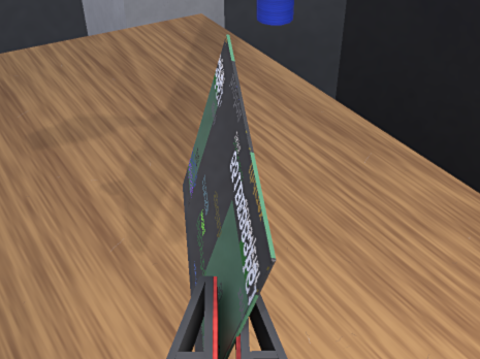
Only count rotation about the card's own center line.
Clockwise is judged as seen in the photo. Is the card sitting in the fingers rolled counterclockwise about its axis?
no
